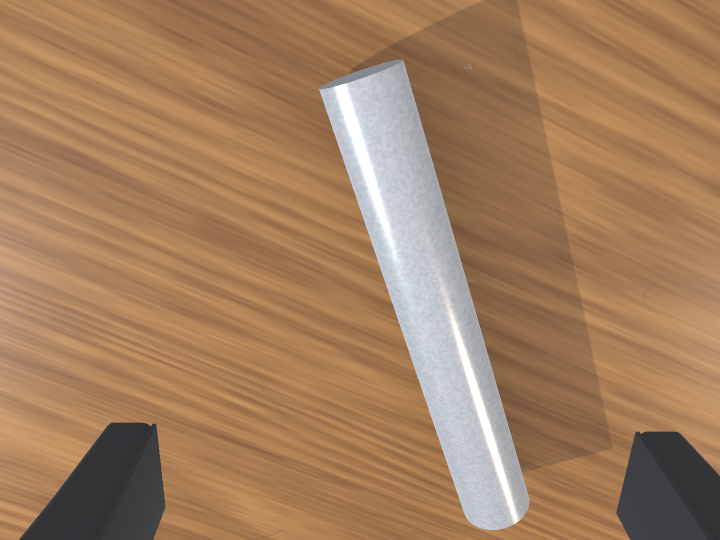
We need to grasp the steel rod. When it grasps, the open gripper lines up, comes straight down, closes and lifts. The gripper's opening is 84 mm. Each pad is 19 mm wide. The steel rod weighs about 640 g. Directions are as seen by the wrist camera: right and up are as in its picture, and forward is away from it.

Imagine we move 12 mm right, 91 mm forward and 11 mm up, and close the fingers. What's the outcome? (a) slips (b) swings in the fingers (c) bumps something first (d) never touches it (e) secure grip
a

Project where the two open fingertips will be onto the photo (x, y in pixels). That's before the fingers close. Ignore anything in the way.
(287, 345) and (543, 350)
